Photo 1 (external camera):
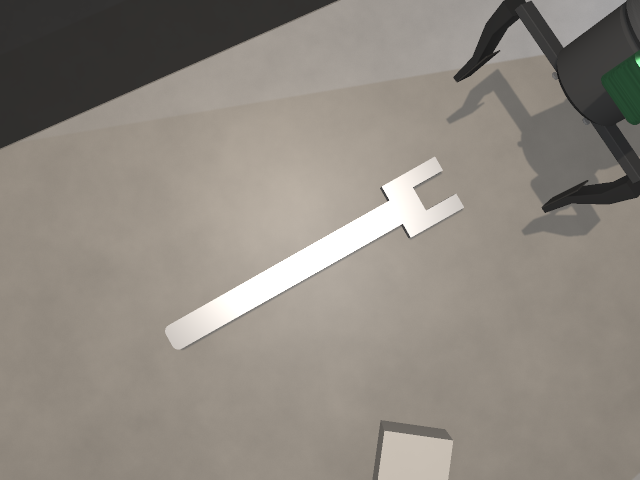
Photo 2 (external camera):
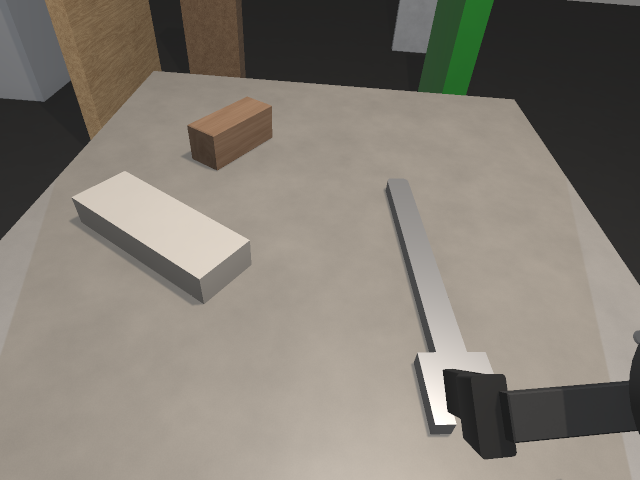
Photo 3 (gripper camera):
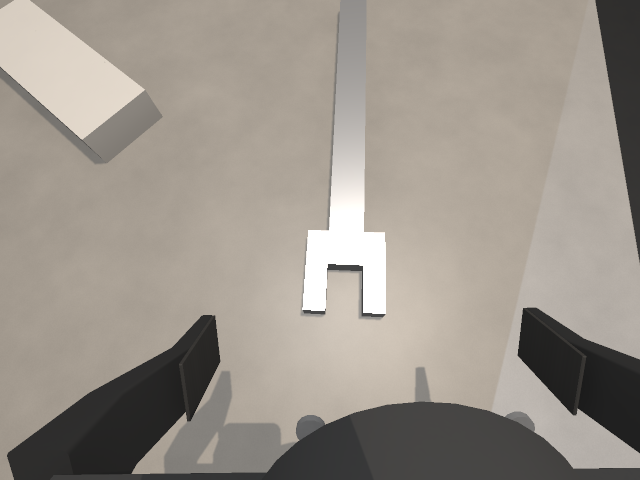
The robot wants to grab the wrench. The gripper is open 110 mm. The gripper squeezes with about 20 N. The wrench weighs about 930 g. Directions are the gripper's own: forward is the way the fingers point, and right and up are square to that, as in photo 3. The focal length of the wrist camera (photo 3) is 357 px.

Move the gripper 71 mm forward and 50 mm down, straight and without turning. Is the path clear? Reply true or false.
true
